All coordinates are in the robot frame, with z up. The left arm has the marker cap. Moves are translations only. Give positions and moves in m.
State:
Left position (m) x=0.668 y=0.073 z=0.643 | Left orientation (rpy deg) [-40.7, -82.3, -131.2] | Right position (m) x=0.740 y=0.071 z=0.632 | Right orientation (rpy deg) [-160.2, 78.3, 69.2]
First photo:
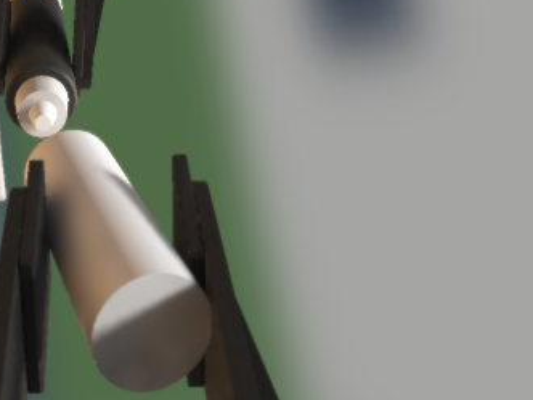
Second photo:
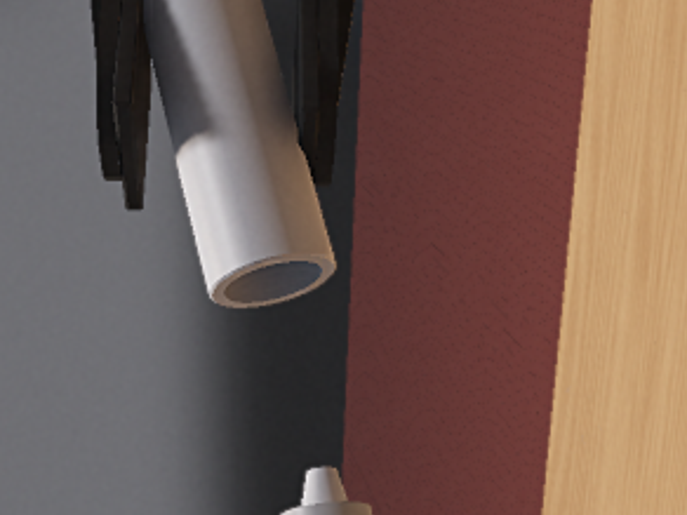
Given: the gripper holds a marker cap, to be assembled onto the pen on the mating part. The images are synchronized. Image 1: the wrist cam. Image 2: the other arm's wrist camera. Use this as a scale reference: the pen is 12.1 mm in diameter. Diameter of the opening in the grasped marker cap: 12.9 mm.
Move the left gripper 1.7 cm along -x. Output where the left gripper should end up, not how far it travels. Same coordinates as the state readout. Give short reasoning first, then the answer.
Now at x=0.668 y=0.073 z=0.643
Move by x=-0.017 y=0.000 z=0.000
x: 0.668 - 0.017 = 0.651
y: 0.073 + 0.000 = 0.073
z: 0.643 + 0.000 = 0.643
Answer: x=0.651 y=0.073 z=0.643
